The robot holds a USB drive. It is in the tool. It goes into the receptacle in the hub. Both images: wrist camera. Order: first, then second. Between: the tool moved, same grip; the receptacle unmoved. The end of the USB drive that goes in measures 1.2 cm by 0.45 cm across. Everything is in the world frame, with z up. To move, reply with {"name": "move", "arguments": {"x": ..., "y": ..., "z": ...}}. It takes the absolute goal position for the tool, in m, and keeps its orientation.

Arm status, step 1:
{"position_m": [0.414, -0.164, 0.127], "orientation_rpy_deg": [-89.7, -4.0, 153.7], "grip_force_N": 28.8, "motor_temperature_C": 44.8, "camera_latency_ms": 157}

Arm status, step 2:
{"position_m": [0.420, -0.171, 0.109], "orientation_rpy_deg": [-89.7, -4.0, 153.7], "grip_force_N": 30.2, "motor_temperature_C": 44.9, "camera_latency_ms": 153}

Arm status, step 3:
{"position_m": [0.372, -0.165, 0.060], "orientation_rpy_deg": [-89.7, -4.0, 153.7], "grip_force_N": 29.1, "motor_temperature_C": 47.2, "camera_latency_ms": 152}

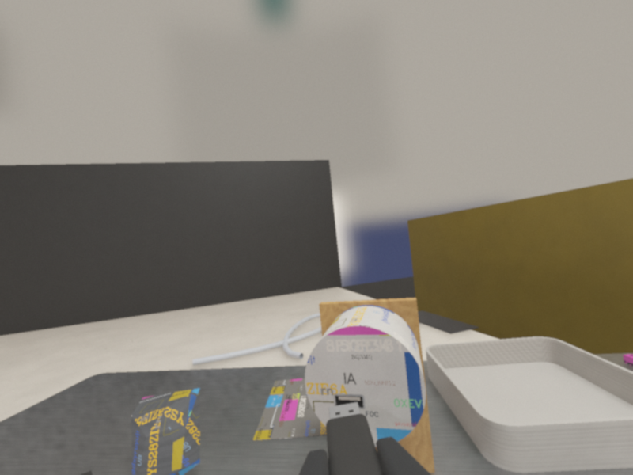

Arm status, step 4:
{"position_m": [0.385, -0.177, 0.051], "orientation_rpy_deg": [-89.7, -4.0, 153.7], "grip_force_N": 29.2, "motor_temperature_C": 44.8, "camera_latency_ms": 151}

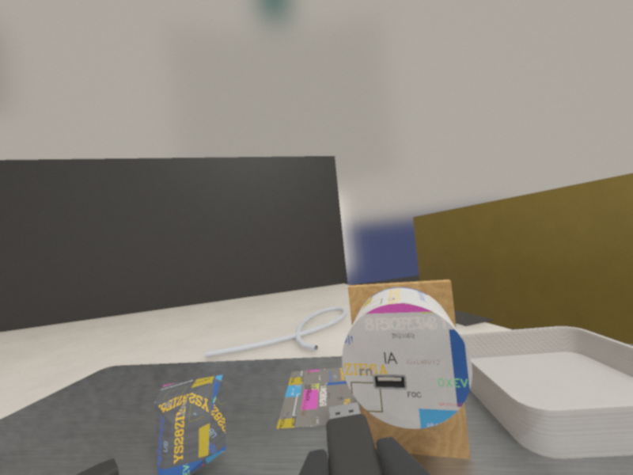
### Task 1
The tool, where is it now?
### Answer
[0.385, -0.177, 0.051]

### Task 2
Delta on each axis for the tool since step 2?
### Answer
[-0.035, -0.006, -0.058]
